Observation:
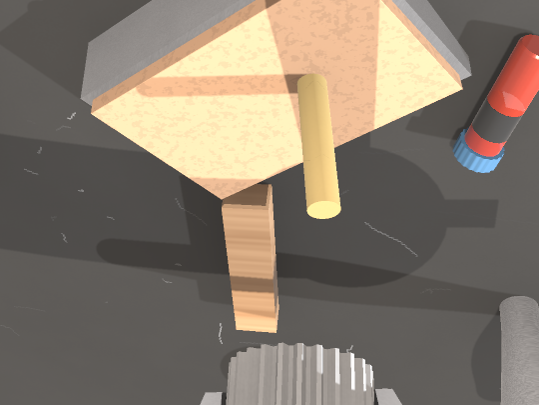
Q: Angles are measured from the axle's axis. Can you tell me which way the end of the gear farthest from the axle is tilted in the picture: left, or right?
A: Left
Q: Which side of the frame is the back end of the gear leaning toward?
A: Left
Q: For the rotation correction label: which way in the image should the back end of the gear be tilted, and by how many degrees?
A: Right, 5°
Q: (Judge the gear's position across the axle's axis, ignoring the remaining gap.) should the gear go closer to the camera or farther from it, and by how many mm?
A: closer to the camera, 5 mm
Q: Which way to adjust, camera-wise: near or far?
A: Near.
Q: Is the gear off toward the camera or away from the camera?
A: away from the camera
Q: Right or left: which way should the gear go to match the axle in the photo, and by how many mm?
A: Right, 9 mm
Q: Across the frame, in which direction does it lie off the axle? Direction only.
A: left
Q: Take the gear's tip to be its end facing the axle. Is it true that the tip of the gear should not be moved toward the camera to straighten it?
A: Yes
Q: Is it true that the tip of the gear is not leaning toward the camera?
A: No
